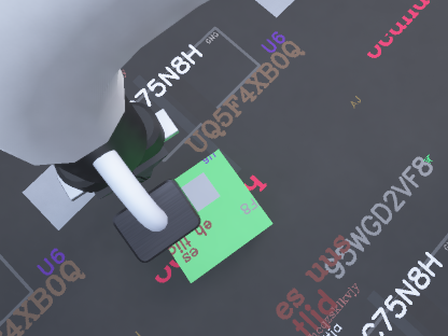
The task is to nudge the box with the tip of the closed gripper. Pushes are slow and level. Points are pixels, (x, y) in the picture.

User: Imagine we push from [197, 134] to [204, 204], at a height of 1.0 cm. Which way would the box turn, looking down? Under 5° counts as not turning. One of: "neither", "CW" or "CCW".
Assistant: neither

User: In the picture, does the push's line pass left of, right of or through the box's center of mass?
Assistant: Through it

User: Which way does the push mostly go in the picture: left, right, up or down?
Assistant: down
